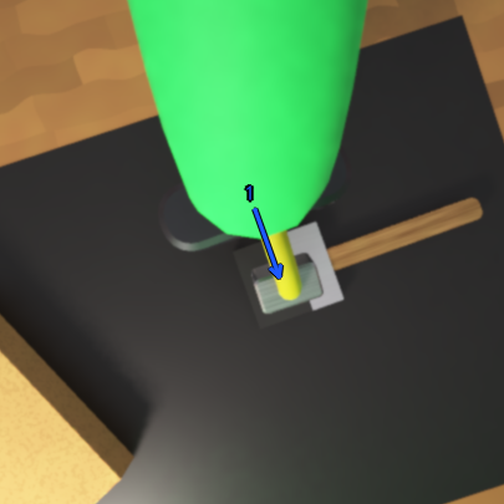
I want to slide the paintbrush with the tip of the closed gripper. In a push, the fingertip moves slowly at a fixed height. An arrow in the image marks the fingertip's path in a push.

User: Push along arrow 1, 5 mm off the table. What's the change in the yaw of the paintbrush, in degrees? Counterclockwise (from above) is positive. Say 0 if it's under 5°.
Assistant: 16
